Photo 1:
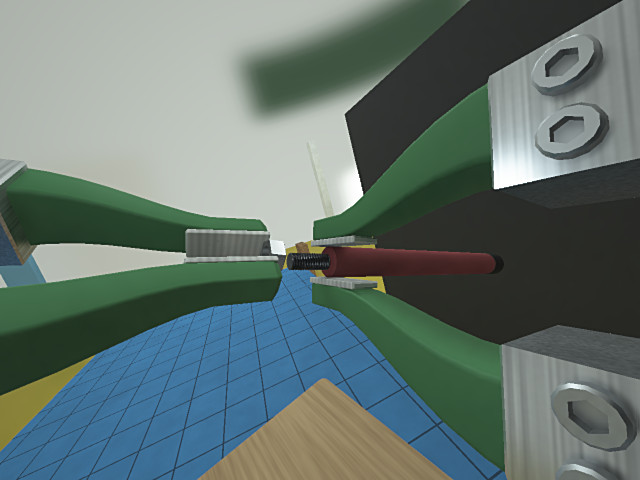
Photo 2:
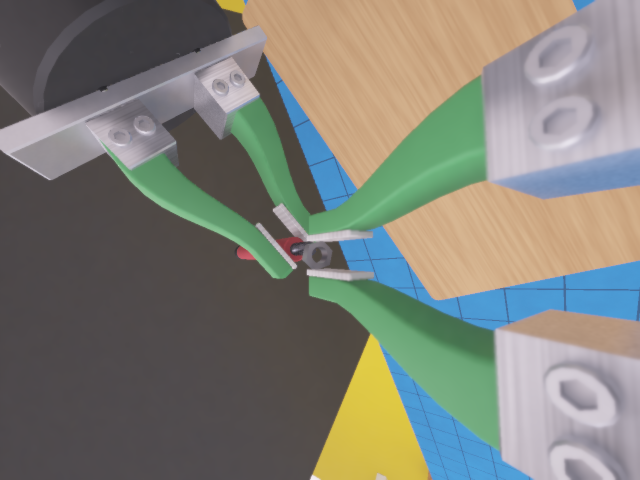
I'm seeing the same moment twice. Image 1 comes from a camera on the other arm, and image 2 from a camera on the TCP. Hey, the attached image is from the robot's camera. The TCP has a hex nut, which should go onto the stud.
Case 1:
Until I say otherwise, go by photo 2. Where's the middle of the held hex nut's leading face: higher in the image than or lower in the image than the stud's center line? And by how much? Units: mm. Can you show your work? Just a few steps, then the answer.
Leading end at (314, 255), stud at (310, 248)
Gap along the axis ≈ 2.6 mm
Pushed straight on, it lands at (311, 255)
Its miss has a component of 6.7 px down in the image
Scale that way ≈ 2.51 px/mm
Offset = 6.7 / 2.51 = 2.7 mm
Answer: Lower, 2.7 mm
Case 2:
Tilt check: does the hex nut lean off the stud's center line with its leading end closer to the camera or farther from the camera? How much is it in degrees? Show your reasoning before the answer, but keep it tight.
Leading end at (314, 255)
10 mm back along its center line: (325, 255)
If it were straight, that would be at (327, 254)
The difference has a component of 2.5 px closer to the camera
At about 2.42 px/mm, that's 2.5 / 2.42 = 1.0 mm
Its back end leans asin(1.0 / 10) = 6° that way, so its leading end points farther from the camera
Answer: Farther, 6°
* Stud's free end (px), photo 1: (289, 261)
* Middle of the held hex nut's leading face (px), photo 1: (279, 256)
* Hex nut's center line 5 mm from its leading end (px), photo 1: (265, 255)
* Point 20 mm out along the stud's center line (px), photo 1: (225, 260)
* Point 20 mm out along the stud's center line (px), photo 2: (338, 246)
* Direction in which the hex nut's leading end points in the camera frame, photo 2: [-0.40, 0.06, 0.91]
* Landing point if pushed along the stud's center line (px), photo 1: (287, 257)
